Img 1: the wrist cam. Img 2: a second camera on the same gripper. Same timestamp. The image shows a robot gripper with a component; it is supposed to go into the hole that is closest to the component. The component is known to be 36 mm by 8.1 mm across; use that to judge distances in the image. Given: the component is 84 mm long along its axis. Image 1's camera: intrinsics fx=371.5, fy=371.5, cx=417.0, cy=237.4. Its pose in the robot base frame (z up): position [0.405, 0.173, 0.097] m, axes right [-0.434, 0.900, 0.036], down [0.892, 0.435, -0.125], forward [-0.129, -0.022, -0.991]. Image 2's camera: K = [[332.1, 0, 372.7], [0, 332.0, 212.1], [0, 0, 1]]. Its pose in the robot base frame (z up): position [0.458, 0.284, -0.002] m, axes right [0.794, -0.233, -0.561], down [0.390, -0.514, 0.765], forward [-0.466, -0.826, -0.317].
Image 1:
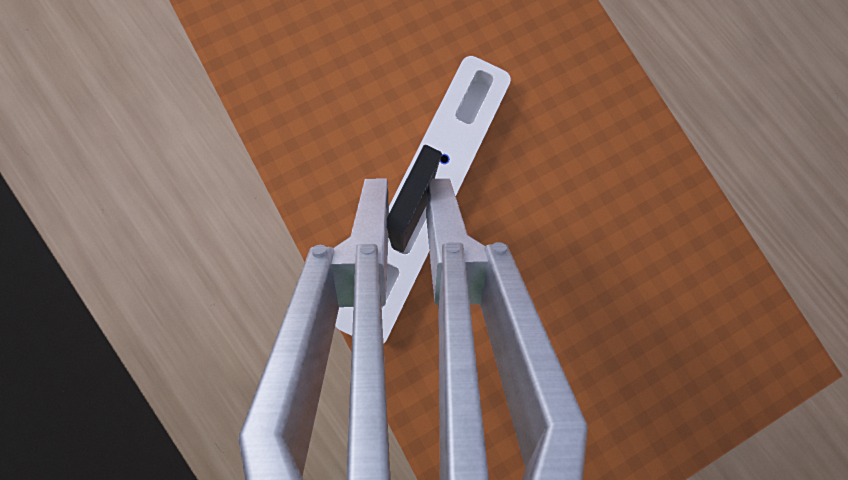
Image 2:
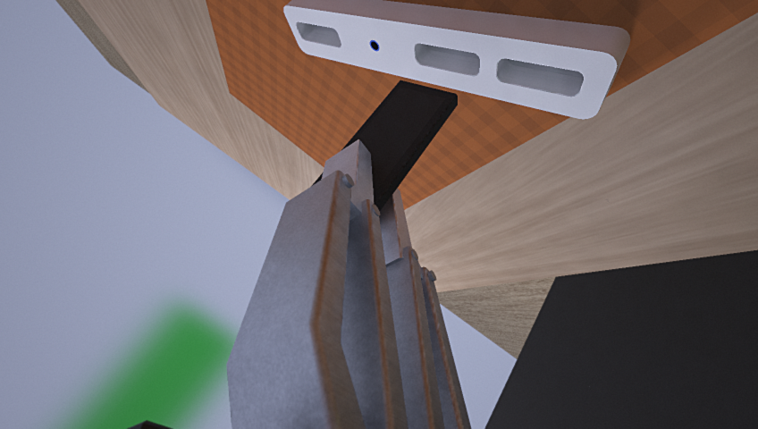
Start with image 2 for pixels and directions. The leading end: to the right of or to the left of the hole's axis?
Right
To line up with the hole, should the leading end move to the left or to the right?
Left
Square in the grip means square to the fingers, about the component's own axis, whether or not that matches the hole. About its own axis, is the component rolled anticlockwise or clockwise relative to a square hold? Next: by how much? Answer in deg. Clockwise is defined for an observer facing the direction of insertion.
Clockwise, 27°
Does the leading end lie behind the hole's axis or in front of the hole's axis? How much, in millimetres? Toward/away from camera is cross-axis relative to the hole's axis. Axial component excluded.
In front, 2.9 mm
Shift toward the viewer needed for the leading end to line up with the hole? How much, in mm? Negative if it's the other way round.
-2.9
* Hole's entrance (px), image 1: (412, 224)
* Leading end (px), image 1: (410, 223)
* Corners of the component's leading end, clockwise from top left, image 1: (416, 195), (428, 200), (403, 253), (390, 247)
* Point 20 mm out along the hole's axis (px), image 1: (412, 219)
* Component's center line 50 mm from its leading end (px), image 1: (411, 206)
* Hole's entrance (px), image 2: (445, 59)
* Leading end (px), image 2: (427, 92)
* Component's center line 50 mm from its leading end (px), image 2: (377, 157)
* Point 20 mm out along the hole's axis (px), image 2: (428, 81)
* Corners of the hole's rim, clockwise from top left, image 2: (413, 42), (479, 54), (479, 76), (416, 63)
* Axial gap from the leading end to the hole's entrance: 28.4 mm
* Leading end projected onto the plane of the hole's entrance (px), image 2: (452, 60)
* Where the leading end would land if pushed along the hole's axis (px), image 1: (409, 230)
